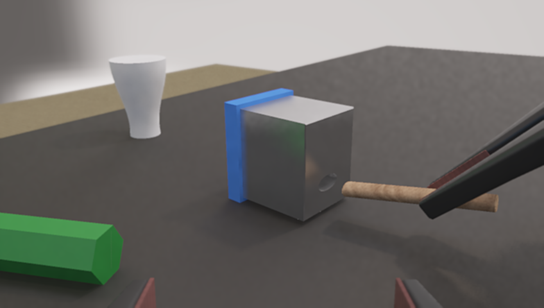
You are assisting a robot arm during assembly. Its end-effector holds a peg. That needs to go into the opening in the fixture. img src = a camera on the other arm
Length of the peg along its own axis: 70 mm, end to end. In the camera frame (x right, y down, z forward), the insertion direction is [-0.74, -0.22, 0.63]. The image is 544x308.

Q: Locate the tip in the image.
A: (347, 189)

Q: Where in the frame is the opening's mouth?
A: (327, 182)

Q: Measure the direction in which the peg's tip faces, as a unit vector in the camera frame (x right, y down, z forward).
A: [-0.87, -0.05, 0.48]

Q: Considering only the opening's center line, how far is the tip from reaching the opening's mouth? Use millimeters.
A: 12.3 mm

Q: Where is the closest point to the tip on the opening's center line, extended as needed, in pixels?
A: (347, 188)

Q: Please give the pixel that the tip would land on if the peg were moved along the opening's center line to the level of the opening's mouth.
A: (327, 182)

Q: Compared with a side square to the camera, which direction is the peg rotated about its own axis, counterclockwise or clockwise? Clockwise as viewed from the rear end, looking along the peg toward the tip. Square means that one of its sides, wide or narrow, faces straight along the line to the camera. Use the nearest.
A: counterclockwise

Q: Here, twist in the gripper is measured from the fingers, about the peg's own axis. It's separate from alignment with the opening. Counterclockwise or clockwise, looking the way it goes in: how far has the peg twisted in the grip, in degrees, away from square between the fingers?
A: clockwise, 14 degrees

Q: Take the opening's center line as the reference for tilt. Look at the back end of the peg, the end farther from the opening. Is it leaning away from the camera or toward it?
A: Away

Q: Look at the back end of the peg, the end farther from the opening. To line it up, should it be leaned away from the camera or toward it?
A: Toward it

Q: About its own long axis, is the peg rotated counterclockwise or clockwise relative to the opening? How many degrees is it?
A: clockwise, 13°

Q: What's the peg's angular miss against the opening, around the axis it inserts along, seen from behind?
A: 13 degrees clockwise

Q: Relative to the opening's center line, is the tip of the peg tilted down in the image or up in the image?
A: down

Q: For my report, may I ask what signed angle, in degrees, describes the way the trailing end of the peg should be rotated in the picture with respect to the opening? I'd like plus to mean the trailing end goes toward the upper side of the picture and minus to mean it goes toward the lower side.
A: -12°
